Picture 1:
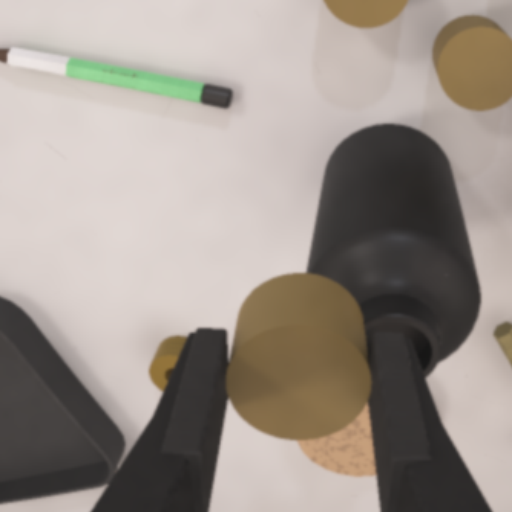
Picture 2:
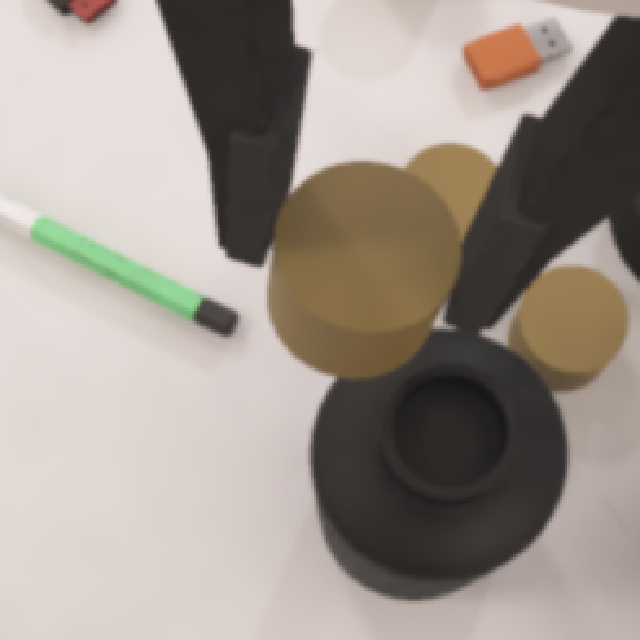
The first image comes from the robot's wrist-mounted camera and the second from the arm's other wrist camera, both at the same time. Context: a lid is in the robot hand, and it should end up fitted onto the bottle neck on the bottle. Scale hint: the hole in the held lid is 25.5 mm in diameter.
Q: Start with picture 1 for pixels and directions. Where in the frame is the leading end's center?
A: (300, 328)
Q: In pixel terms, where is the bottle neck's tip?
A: (392, 354)
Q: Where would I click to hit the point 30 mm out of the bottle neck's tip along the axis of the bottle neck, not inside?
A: (392, 438)
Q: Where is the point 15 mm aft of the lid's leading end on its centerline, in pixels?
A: (299, 365)
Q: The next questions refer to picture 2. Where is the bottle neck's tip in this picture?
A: (450, 430)
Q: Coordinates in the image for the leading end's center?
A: (351, 299)
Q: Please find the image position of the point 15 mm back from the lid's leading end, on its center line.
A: (362, 263)
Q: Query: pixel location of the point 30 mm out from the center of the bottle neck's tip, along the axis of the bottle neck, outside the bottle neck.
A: (468, 392)
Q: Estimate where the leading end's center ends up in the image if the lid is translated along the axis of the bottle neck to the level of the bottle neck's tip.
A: (350, 318)
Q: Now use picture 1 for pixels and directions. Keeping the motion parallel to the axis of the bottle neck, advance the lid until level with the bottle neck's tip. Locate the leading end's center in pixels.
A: (305, 300)
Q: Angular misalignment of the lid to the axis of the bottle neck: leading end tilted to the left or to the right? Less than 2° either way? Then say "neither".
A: left
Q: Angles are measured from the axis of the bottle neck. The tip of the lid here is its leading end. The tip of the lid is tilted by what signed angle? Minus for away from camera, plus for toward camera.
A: -6°
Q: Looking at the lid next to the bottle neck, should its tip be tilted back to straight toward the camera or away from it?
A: Its tip should be tilted back toward the camera.
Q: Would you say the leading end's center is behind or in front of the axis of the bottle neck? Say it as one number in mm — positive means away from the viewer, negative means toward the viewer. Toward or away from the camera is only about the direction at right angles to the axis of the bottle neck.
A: -15.2
